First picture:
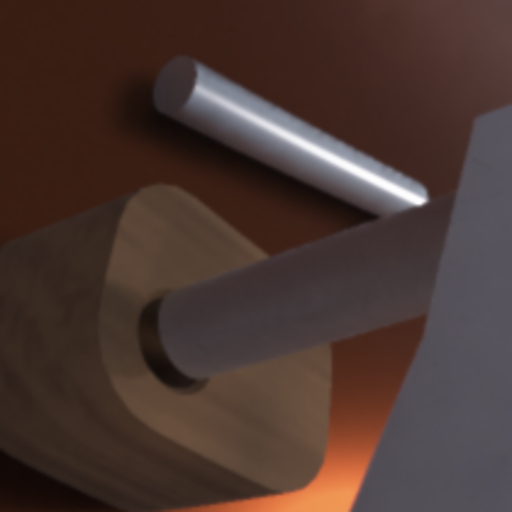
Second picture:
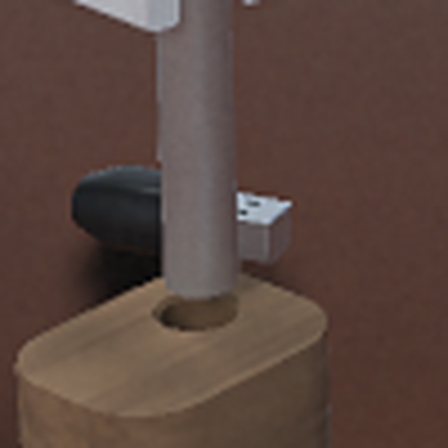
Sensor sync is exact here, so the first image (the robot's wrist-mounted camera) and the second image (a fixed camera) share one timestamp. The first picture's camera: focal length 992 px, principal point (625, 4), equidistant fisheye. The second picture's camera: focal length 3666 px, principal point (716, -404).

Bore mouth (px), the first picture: (177, 341)
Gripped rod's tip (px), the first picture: (190, 333)
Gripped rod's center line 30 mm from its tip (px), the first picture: (420, 260)
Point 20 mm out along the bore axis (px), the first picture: (314, 302)
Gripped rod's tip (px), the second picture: (201, 280)
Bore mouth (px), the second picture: (198, 310)
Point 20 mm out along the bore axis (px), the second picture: (191, 175)
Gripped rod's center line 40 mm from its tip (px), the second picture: (192, 9)
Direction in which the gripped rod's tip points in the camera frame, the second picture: [-0.01, 0.95, 0.30]
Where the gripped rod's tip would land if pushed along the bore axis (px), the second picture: (203, 305)
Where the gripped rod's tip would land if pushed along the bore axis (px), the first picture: (167, 340)
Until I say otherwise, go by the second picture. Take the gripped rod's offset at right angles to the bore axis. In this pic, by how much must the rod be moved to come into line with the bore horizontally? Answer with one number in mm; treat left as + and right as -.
+0.7 mm
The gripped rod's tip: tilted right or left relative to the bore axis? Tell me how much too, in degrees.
Left, 0.7°
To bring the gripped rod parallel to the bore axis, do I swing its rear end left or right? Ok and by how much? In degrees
Left, 0.7°
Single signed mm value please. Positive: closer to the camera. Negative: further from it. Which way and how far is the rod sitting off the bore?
-1.4
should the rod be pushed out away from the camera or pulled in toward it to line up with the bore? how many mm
pulled in toward the camera, 1.4 mm
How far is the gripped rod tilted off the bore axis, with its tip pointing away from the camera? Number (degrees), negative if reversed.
1.8
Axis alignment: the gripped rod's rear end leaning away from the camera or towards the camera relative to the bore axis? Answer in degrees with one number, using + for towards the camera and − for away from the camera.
1.8
